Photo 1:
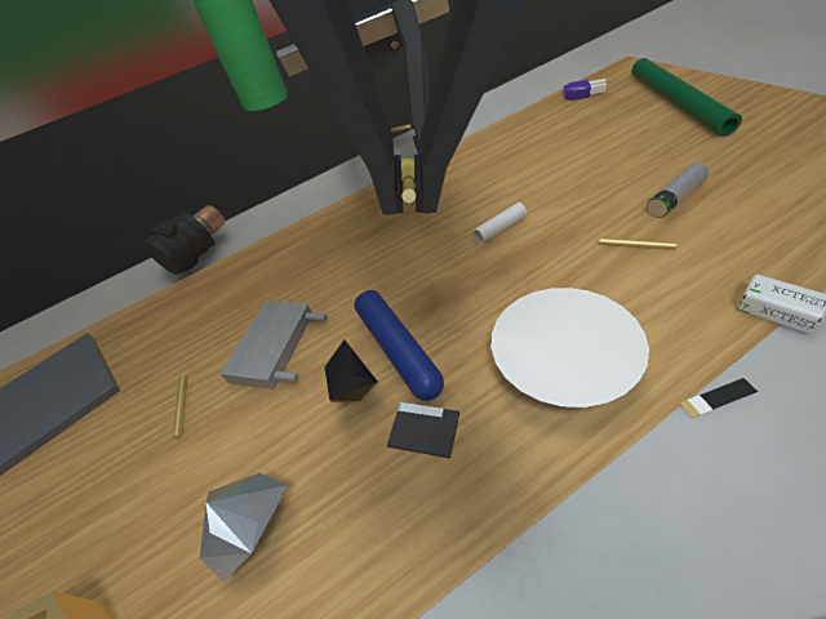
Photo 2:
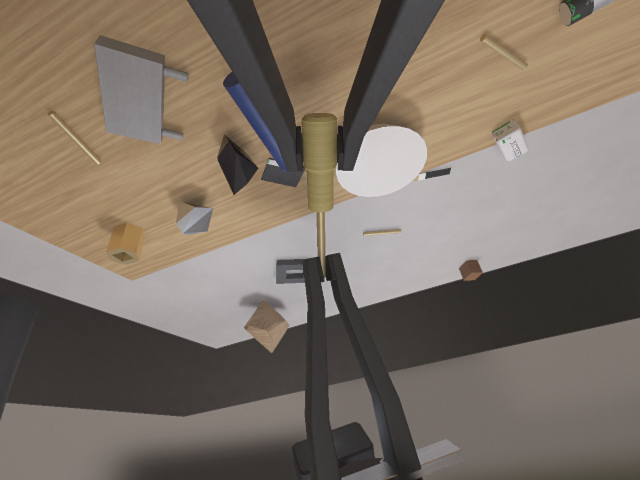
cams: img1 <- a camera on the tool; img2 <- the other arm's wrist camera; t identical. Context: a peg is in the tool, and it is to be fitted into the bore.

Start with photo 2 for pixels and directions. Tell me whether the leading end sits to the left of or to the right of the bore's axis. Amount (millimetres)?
0 mm
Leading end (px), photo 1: (408, 183)
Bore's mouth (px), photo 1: (408, 182)
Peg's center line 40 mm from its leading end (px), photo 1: (408, 194)
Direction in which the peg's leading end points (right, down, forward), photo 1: [-0.01, -0.38, 0.93]
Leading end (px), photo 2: (320, 210)
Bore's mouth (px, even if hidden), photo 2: (320, 206)
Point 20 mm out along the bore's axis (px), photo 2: (321, 240)
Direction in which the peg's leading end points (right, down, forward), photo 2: [-0.02, -0.86, -0.50]
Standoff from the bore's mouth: 2 mm
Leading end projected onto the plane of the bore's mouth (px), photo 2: (320, 206)
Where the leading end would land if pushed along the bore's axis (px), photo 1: (408, 182)
